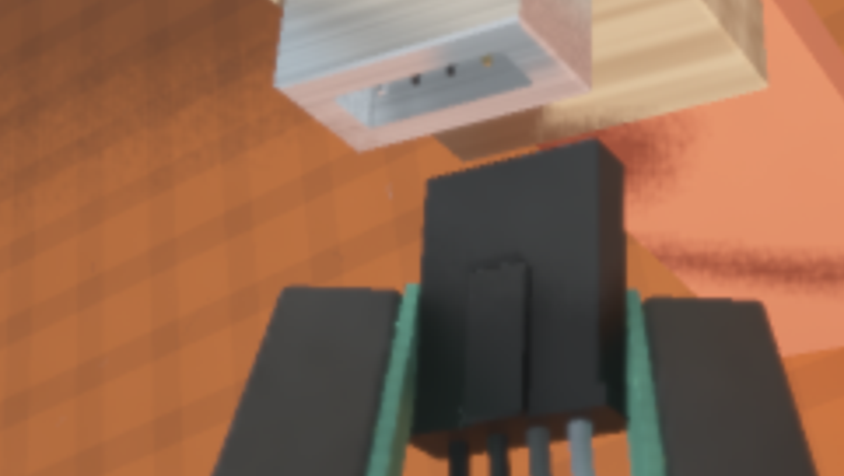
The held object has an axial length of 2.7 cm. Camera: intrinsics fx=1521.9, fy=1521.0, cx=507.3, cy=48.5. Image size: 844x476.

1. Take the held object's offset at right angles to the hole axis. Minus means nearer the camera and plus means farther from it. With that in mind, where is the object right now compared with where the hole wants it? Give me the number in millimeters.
+3.6 mm

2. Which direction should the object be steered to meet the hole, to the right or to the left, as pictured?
It should be steered to the left.

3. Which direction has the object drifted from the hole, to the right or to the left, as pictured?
It has drifted to the right.

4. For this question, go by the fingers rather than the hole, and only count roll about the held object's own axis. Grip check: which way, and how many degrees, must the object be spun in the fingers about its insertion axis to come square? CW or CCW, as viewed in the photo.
CW 29.3°

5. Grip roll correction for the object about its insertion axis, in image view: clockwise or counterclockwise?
clockwise

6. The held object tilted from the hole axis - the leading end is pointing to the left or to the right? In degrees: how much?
Left, 0.2°

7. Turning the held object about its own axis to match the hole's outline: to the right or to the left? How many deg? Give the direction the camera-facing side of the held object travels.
0.0°

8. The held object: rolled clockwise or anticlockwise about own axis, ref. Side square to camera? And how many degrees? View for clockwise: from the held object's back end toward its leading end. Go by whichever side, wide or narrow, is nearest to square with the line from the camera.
Anticlockwise, 29.2°
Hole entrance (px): [432, 91]
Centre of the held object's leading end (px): [524, 171]
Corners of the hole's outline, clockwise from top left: [331, 98], [501, 50], [535, 84], [368, 128]
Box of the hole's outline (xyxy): [331, 50, 535, 128]
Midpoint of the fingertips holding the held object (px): [521, 328]
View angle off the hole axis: 58.9°

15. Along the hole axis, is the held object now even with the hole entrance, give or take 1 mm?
No
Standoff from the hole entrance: 6.8 mm
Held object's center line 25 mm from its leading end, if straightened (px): [517, 410]
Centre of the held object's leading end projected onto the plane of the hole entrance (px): [525, 113]
